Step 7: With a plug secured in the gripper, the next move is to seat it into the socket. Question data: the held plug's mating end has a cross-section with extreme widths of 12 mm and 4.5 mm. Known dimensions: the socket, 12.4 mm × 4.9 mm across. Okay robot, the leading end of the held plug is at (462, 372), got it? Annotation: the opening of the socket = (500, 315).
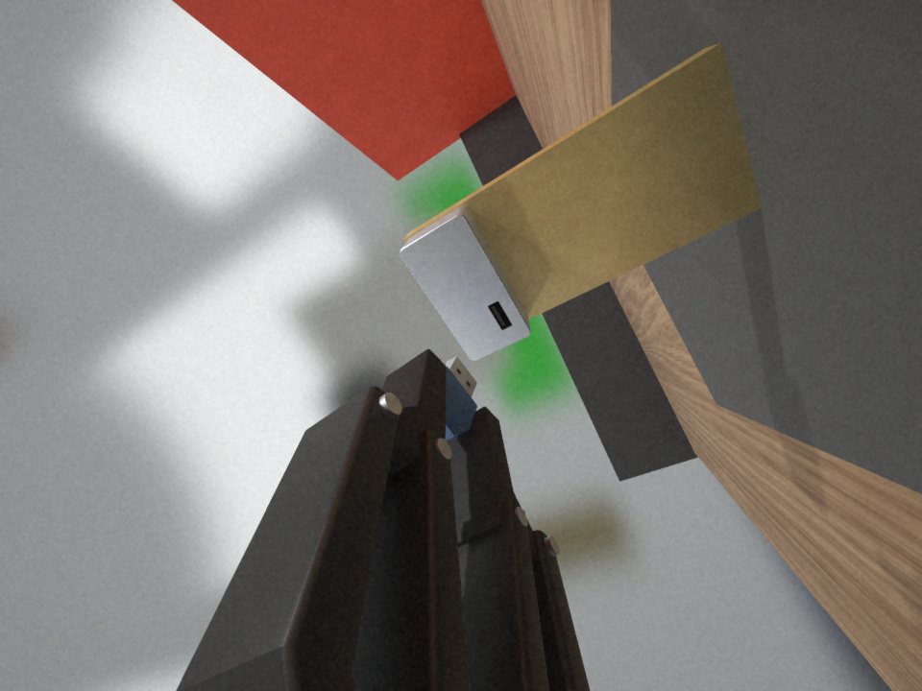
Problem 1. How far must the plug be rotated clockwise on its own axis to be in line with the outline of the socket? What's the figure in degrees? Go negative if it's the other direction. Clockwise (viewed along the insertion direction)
6

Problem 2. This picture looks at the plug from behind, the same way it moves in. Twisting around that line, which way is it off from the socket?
Counterclockwise.

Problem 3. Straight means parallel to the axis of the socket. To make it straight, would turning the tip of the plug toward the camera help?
Yes

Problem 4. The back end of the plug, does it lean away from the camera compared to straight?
No

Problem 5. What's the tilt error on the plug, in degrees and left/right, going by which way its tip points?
9° right

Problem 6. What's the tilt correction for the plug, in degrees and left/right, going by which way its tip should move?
9° left

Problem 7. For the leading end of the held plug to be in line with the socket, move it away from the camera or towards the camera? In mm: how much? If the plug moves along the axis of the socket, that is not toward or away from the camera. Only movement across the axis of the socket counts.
towards, 6.7 mm
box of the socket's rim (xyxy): [487, 300, 512, 330]
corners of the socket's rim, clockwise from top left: (487, 306), (498, 300), (512, 325), (502, 330)
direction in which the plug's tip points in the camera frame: [0.24, -0.43, 0.87]
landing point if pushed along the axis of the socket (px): (468, 328)
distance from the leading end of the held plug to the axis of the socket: 14.2 mm
